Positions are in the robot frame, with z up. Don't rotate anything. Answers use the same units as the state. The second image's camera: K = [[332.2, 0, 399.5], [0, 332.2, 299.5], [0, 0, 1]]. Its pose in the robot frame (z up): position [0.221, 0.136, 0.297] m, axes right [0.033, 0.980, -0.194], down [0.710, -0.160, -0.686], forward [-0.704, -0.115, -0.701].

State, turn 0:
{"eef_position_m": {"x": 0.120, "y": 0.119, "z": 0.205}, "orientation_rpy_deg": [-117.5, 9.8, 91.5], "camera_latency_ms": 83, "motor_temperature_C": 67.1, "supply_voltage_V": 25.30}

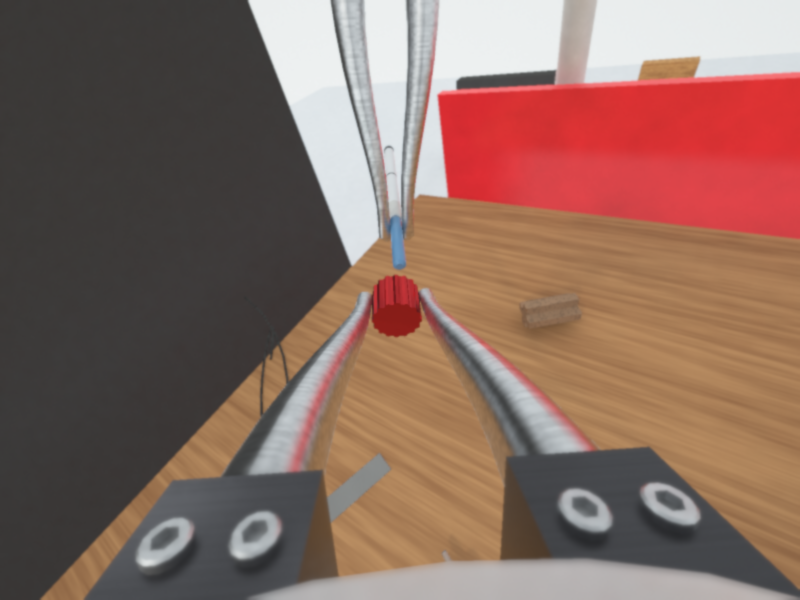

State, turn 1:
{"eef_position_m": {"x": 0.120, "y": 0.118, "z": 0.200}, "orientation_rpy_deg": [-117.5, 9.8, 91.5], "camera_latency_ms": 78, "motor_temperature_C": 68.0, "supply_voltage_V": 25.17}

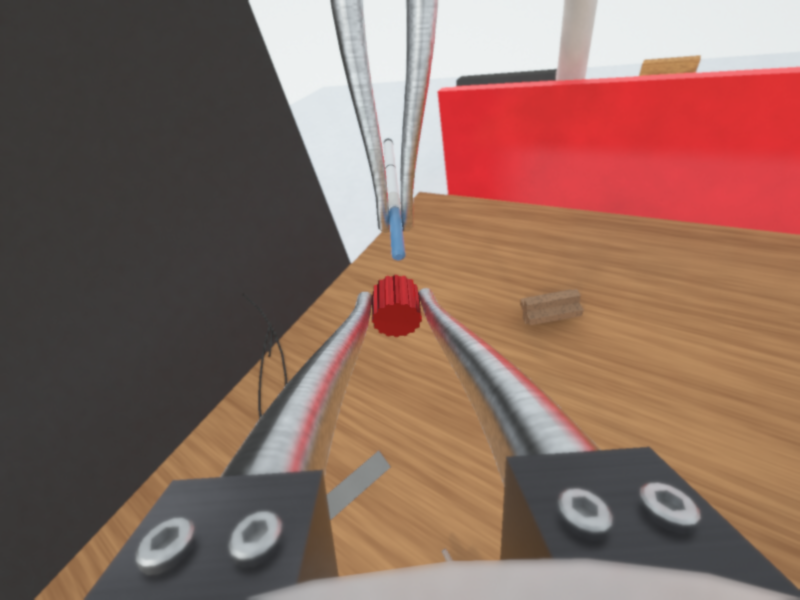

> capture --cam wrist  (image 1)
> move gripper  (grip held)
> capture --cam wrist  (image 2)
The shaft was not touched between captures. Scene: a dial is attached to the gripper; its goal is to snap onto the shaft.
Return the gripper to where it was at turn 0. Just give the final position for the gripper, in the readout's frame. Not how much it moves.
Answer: {"x": 0.120, "y": 0.119, "z": 0.205}
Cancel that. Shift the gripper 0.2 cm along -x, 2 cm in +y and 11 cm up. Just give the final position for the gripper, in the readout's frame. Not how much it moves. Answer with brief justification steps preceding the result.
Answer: Now at {"x": 0.120, "y": 0.118, "z": 0.200}
Move by {"x": -0.002, "y": 0.020, "z": 0.110}
x: 0.120 - 0.002 = 0.118
y: 0.118 + 0.020 = 0.138
z: 0.200 + 0.110 = 0.310
Answer: {"x": 0.118, "y": 0.138, "z": 0.310}
